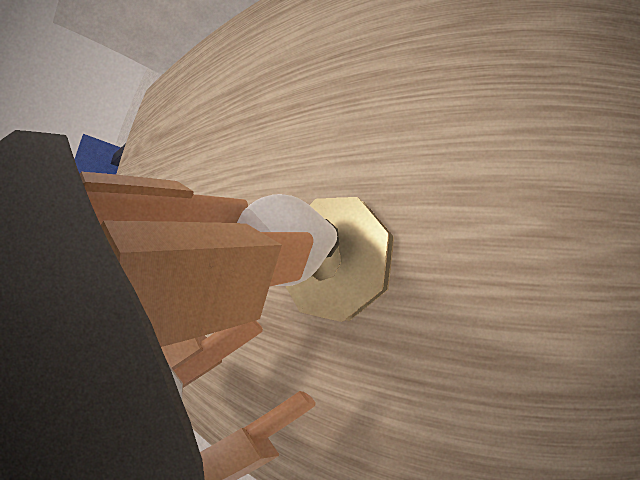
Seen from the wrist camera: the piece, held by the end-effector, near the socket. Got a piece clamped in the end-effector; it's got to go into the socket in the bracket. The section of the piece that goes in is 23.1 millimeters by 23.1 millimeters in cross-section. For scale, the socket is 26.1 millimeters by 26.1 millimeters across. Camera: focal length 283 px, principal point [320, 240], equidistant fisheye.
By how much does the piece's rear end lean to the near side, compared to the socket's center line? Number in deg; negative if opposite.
3
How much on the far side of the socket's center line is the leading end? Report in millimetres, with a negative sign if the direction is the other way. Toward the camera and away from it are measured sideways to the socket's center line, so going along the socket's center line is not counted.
-2.3
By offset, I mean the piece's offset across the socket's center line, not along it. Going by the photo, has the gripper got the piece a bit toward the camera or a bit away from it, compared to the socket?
A bit toward the camera, 2.3 mm.
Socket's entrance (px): [321, 259]
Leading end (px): [323, 238]
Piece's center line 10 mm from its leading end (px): [314, 239]
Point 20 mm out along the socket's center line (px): [303, 255]
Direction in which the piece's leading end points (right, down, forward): [0.56, -0.02, 0.83]
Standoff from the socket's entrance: 7.7 mm
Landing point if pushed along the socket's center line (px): [330, 240]
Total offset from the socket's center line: 13.0 mm
